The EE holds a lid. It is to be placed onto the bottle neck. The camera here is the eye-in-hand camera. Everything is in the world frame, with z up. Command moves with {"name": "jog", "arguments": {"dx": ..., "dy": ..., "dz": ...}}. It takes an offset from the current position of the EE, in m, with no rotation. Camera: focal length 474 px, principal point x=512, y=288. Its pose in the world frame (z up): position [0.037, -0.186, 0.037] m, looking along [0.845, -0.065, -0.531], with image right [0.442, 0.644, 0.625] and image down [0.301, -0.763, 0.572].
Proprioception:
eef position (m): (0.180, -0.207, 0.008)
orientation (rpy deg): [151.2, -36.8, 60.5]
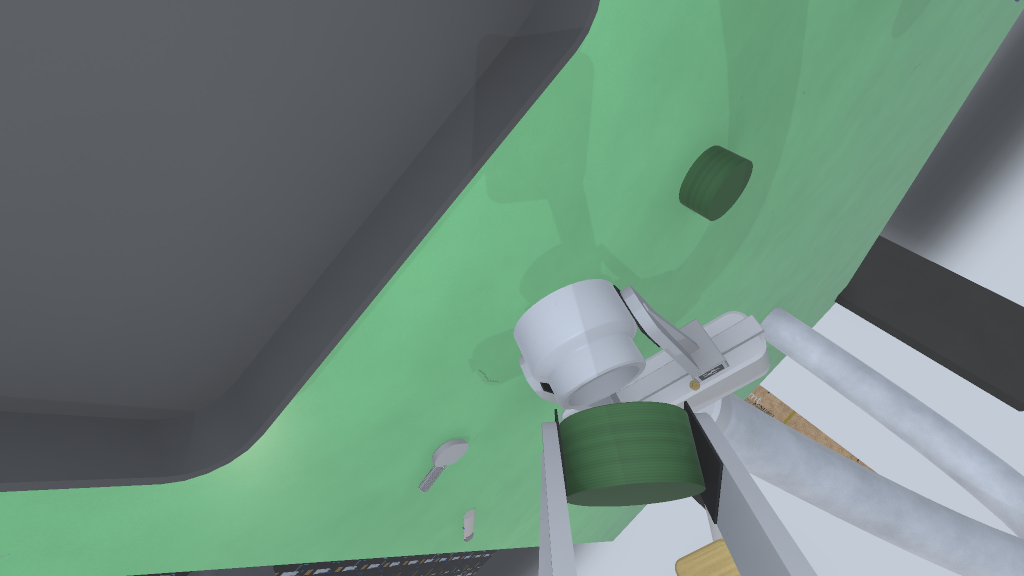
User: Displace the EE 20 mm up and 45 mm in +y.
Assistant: {"name": "jog", "arguments": {"dx": 0.000, "dy": 0.045, "dz": 0.020}}
